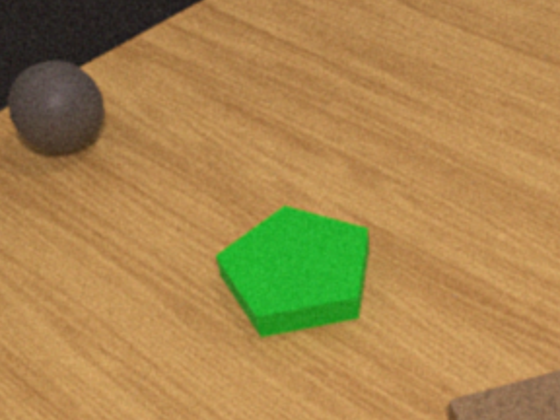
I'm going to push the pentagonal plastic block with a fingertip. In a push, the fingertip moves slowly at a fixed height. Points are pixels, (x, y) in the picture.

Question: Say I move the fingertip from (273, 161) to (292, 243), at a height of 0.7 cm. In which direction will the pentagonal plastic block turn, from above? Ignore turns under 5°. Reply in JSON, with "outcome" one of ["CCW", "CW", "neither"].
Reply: {"outcome": "neither"}

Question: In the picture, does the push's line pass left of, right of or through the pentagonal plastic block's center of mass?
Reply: Through it

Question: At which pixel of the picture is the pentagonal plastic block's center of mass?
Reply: (298, 269)

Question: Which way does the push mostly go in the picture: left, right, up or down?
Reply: down
